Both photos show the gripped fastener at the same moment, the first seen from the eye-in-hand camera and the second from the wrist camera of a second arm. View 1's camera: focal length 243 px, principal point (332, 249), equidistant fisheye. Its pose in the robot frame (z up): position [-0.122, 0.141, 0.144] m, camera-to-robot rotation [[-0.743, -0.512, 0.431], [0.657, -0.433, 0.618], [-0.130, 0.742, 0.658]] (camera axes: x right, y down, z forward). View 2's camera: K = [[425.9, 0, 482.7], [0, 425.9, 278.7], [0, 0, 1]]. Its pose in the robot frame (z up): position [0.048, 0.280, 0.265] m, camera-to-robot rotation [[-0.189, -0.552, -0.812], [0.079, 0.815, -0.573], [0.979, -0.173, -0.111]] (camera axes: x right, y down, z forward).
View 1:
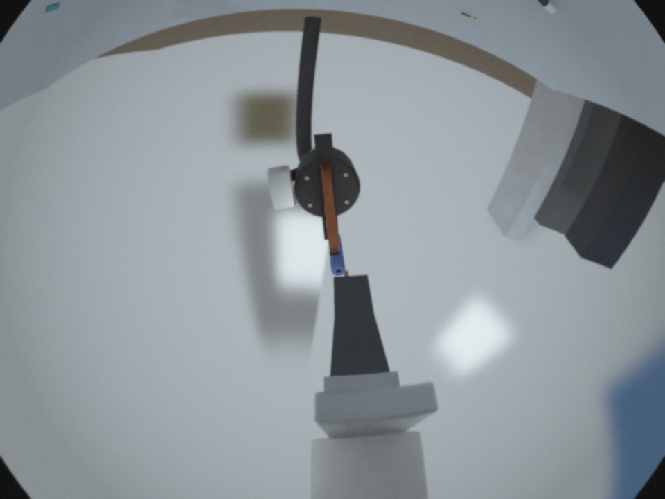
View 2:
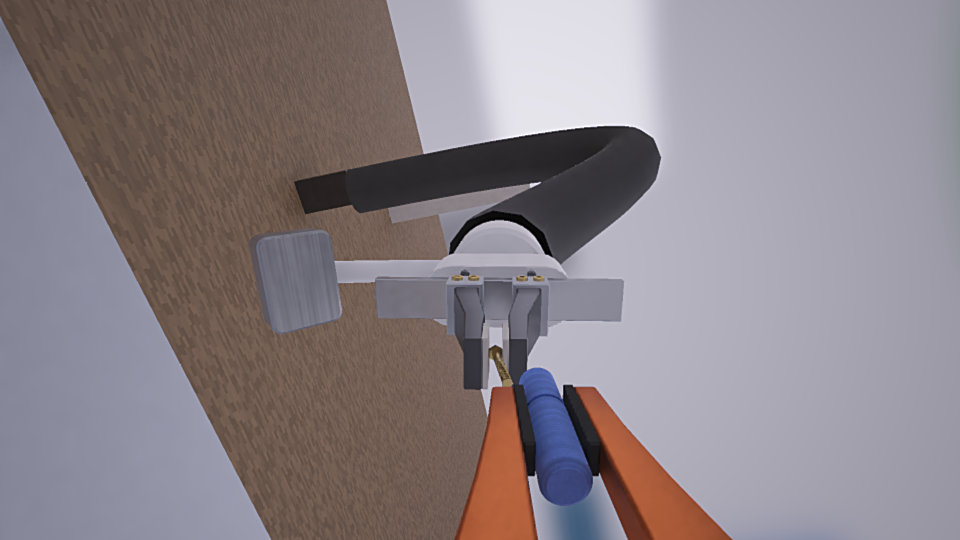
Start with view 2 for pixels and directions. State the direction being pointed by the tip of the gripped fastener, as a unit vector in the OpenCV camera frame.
[0.13, 0.22, -0.97]
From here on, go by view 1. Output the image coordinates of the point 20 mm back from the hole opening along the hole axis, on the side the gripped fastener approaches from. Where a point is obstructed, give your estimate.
(341, 293)
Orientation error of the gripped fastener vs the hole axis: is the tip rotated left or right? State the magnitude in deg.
2° right
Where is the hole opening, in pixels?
(338, 271)
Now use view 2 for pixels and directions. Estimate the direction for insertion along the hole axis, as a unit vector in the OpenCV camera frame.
[0.00, 0.18, -0.98]
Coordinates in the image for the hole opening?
(536, 383)
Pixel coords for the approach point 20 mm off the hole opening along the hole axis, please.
(528, 356)
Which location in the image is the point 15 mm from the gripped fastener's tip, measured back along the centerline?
(499, 362)
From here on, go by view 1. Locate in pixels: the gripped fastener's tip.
(345, 272)
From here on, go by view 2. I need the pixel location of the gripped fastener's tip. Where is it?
(507, 383)
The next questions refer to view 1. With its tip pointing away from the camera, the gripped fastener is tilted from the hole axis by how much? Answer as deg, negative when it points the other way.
7
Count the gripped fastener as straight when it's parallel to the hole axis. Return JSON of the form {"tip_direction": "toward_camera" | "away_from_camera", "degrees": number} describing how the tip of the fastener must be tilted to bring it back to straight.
{"tip_direction": "toward_camera", "degrees": 7}
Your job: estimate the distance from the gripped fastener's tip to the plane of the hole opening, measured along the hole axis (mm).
9.3
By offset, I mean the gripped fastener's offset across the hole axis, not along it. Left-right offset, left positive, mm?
-4.6 mm
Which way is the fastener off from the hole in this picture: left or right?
right
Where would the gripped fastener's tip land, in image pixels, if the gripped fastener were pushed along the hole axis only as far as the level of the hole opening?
(344, 262)
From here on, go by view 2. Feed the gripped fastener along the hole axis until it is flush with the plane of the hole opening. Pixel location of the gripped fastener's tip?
(509, 398)
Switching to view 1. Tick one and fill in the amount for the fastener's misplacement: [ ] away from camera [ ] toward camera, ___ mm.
Toward camera, 7.0 mm
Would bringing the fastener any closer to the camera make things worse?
Yes
